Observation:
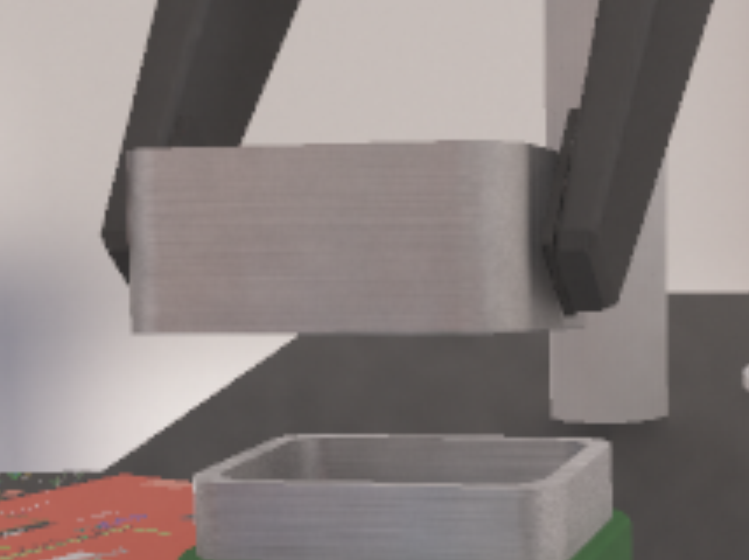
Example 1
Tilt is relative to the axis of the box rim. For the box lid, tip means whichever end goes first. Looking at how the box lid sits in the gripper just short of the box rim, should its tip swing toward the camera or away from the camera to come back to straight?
Its tip should swing 5° away from the camera.
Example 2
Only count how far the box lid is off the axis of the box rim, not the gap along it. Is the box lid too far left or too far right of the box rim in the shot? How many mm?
Left, 4.4 mm
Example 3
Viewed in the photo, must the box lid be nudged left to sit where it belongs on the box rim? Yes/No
No
